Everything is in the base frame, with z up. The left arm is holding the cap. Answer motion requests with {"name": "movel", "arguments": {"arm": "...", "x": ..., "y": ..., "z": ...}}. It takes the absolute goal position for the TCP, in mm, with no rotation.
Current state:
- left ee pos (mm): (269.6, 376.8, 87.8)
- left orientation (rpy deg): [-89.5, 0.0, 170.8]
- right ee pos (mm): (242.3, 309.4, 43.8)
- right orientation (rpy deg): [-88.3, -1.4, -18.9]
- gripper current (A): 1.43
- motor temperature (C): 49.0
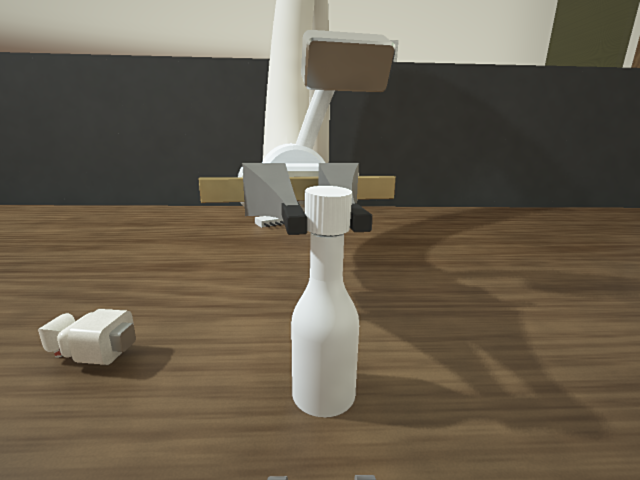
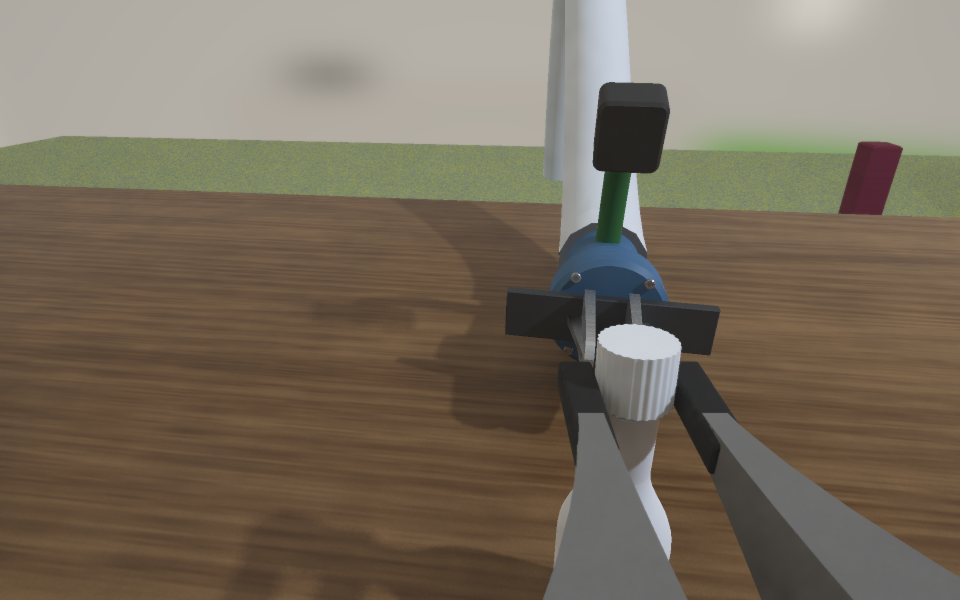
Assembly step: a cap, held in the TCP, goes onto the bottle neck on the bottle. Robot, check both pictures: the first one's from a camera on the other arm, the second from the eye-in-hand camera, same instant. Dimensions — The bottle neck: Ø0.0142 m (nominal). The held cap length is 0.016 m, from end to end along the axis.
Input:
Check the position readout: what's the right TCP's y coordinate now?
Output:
309.4 mm
